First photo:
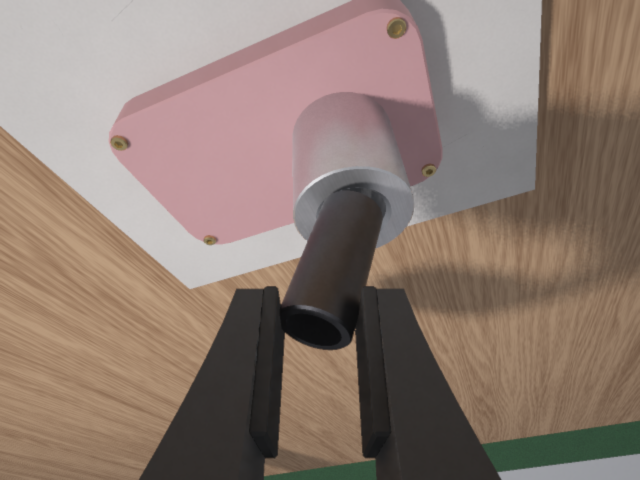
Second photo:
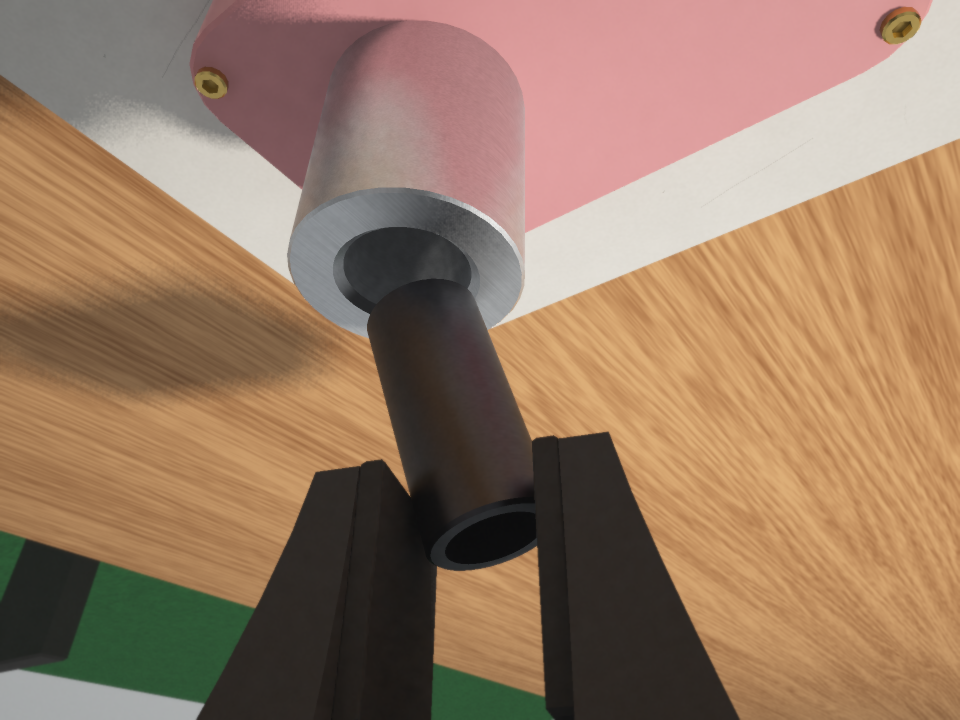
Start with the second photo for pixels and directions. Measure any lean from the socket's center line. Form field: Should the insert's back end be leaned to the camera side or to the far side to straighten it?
The back end should be leaned 7° to the far side.
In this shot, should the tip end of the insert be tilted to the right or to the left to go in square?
It should be tilted to the right.
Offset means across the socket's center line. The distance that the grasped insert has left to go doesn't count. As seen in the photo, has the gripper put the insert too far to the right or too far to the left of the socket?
It has put it too far to the right.
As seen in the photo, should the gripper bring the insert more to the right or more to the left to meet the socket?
It should bring it more to the left.
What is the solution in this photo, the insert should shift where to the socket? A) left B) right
A
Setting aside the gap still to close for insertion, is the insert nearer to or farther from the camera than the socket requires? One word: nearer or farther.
farther
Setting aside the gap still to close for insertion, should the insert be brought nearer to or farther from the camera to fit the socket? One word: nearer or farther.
nearer
